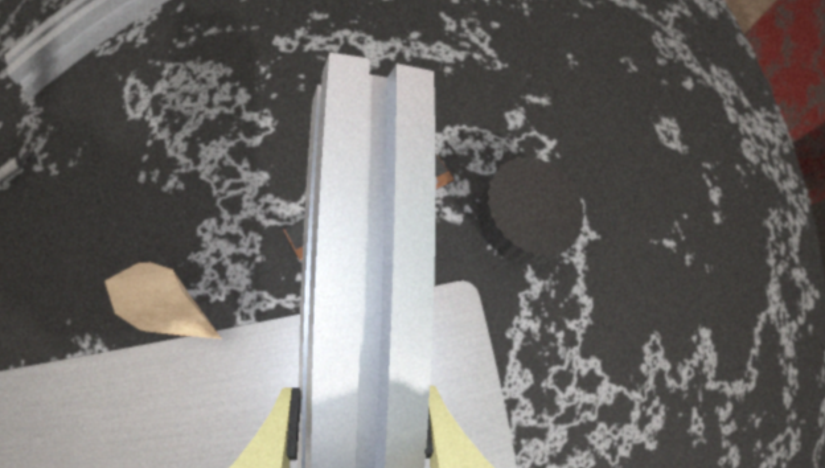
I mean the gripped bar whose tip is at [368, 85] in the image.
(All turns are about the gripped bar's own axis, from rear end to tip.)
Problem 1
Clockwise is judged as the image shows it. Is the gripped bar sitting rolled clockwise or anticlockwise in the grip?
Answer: clockwise
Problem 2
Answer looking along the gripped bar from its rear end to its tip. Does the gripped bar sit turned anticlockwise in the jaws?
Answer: no
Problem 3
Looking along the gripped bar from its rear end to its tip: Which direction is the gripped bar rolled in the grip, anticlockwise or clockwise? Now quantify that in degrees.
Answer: clockwise, 14.2°
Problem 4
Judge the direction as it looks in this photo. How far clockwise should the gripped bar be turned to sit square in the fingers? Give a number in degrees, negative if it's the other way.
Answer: -14.2
